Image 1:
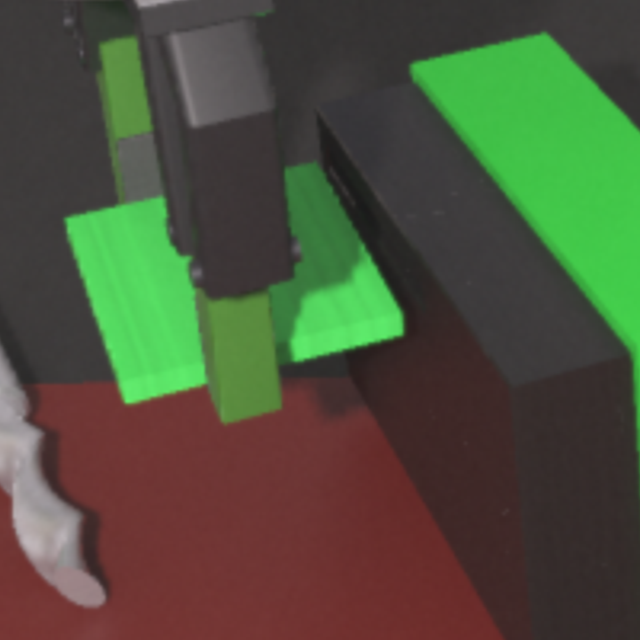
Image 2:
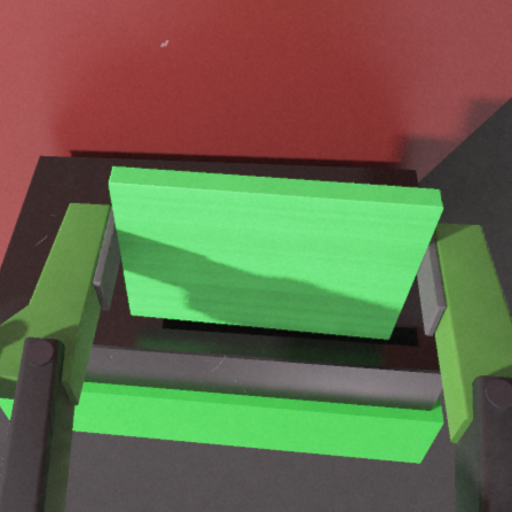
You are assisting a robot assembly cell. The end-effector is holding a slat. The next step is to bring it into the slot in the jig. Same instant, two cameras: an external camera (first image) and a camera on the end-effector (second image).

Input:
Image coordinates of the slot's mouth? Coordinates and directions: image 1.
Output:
[373, 224]

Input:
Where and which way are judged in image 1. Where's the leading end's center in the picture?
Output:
[358, 243]

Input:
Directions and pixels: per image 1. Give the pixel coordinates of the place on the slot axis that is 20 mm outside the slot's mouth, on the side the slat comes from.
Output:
[268, 250]

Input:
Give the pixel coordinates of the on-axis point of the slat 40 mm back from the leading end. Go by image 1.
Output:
[139, 295]

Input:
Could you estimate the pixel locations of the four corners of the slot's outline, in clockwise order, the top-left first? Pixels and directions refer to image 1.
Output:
[326, 146], [422, 287], [424, 310], [329, 167]

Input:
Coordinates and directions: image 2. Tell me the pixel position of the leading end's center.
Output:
[257, 318]

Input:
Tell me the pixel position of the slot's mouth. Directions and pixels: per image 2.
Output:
[288, 327]

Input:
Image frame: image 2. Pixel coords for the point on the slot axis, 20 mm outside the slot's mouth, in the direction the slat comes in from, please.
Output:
[292, 282]

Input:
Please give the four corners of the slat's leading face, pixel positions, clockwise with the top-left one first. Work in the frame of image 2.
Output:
[134, 299], [387, 322], [388, 339], [131, 315]

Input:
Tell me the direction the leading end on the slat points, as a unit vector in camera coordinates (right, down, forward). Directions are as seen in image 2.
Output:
[0.04, 0.67, 0.74]

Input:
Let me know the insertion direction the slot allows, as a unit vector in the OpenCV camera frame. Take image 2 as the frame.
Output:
[0.07, 0.67, 0.74]

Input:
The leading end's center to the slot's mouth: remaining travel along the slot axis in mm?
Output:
5.0 mm

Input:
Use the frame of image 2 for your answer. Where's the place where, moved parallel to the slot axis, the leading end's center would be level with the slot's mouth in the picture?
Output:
[257, 329]

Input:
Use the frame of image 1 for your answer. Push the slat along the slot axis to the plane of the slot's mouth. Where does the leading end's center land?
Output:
[384, 236]

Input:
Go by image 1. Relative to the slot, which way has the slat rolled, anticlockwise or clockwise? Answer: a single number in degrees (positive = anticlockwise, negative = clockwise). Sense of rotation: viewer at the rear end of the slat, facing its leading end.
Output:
-0.5

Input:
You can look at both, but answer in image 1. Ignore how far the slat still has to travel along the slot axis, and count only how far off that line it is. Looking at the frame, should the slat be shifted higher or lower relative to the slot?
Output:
Higher

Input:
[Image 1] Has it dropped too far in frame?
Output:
Yes

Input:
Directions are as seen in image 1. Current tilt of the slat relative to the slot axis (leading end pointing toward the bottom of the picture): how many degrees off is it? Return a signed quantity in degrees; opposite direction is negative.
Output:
0.8

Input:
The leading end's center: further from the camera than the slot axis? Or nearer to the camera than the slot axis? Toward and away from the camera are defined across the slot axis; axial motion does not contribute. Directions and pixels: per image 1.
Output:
Nearer

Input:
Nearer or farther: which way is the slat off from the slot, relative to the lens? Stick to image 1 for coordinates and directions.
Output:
Nearer

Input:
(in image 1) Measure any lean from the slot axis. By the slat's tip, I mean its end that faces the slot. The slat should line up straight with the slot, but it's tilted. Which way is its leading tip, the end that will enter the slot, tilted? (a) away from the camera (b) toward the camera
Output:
b

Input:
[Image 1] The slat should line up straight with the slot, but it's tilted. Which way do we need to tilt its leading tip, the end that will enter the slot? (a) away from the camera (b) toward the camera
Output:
a

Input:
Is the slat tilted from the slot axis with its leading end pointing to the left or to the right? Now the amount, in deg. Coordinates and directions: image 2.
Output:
Left, 2.0°

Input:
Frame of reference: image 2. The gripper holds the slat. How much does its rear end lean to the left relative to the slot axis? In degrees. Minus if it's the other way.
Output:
-2.0
